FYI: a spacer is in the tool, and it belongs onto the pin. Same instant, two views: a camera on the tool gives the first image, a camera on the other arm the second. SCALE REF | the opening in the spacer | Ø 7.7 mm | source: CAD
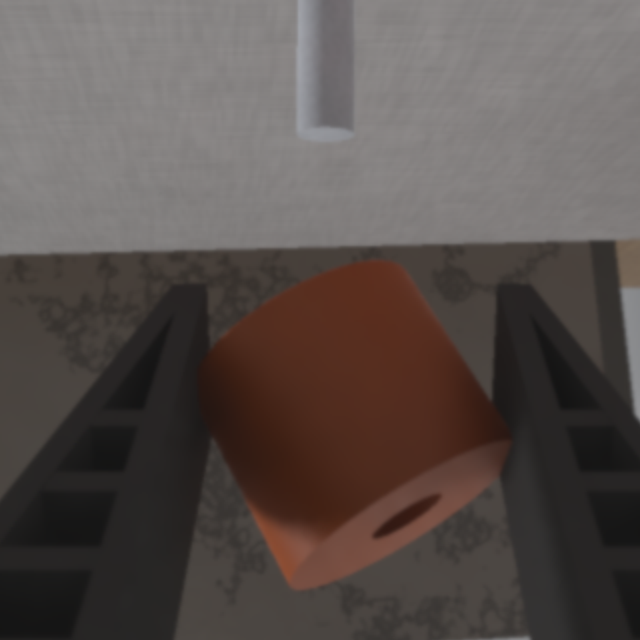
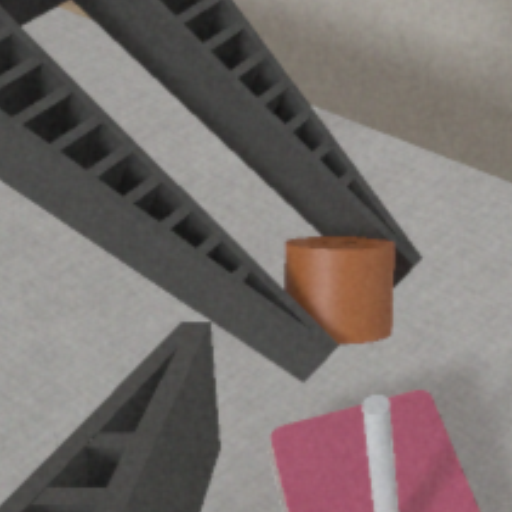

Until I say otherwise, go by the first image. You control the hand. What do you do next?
Swing the spacer's tail end 29° left and 18° to the far side, pivoting on its leading end. Shift the spacer 2 mm right and 7 mm to the far side. Then guide it straight on.
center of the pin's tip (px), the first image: (325, 134)
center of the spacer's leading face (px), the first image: (300, 334)
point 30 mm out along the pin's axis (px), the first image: (324, 409)
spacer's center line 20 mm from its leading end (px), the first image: (401, 507)
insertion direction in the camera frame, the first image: [0.00, -0.97, 0.22]
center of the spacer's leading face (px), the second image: (338, 332)
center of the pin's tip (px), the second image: (376, 404)
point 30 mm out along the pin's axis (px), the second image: (367, 316)
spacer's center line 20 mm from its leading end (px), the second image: (339, 246)
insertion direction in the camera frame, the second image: [0.03, 0.77, 0.63]
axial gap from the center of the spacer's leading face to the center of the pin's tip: 23 mm
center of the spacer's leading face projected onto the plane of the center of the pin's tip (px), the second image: (346, 398)
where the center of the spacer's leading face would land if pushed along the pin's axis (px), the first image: (302, 117)
